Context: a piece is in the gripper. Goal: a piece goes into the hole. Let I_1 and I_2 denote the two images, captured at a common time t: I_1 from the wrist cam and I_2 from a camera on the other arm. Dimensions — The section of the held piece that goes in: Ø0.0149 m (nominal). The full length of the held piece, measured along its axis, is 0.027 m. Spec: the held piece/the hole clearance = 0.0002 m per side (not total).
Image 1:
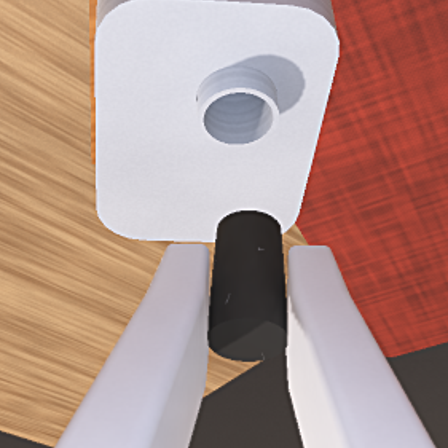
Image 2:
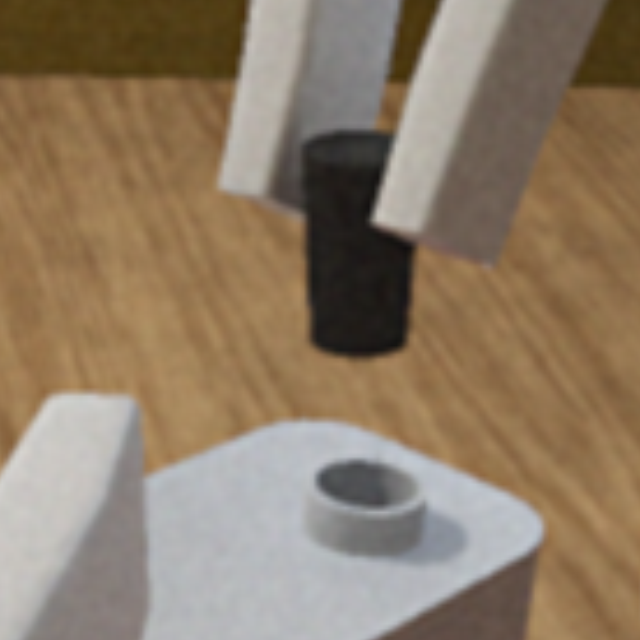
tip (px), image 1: (249,230)
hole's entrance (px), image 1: (238,119)
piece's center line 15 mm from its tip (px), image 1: (248,289)
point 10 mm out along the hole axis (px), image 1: (241,151)
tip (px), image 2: (358,339)
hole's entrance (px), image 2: (367,484)
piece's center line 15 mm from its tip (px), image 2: (360,234)
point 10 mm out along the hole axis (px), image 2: (374,421)
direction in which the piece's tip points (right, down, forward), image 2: [-0.03, 0.90, 0.44]
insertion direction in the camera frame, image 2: [-0.10, 0.89, 0.45]
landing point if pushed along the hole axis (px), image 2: (341,504)
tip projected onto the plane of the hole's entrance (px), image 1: (241,144)
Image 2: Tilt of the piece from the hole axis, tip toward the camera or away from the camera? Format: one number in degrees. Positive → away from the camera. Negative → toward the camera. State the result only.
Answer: -1
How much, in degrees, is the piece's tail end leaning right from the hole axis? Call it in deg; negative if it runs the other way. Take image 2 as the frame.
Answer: -5
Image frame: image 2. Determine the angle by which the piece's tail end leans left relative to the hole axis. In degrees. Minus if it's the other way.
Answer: +5
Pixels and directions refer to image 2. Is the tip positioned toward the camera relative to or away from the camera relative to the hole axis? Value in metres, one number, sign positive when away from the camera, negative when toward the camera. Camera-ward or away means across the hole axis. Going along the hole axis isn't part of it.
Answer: -0.0071
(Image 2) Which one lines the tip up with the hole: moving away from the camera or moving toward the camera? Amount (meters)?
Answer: 0.0071 m away
